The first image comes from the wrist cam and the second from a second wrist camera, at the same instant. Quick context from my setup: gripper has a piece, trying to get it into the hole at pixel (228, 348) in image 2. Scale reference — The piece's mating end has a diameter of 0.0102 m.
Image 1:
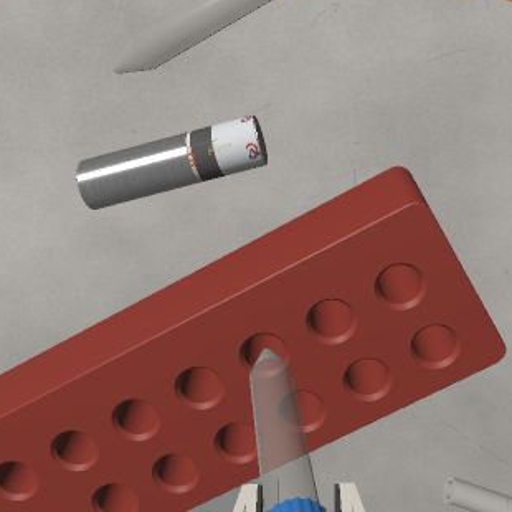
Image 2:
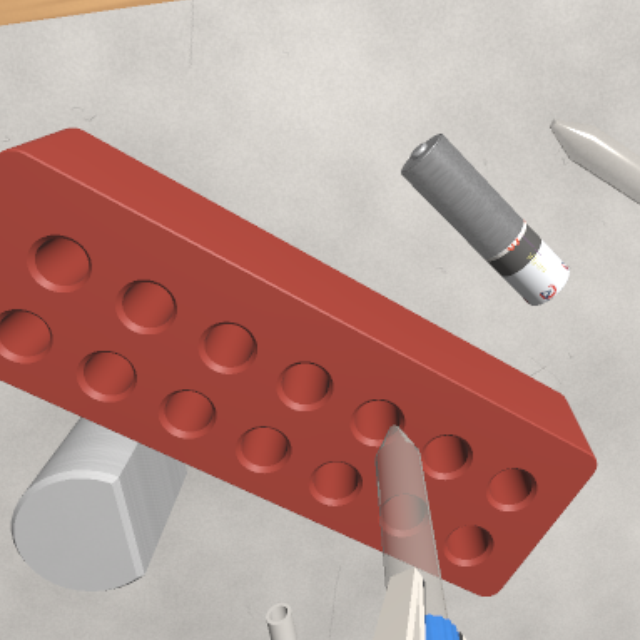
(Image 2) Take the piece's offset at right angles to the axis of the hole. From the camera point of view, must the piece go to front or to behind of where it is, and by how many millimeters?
To front, 12.7 mm
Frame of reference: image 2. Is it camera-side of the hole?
No.
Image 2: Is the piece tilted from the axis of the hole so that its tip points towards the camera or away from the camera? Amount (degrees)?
6.3 degrees towards
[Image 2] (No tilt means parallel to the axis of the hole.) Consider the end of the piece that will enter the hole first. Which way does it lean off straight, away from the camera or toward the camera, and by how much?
Toward the camera, 6.3°
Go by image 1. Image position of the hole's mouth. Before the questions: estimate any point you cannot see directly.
(136, 420)
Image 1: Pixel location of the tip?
(267, 352)
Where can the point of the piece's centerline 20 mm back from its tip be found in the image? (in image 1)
(275, 408)
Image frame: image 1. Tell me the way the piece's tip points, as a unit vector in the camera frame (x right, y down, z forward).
[-0.14, -0.25, 0.96]
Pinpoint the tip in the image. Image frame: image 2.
(394, 429)
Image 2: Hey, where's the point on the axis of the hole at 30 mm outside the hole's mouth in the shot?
(192, 427)
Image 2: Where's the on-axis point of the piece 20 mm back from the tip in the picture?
(402, 497)
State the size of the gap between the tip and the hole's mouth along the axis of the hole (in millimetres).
4.4
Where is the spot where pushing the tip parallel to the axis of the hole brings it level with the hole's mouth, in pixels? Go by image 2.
(393, 418)
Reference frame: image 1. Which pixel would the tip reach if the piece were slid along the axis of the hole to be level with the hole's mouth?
(267, 342)
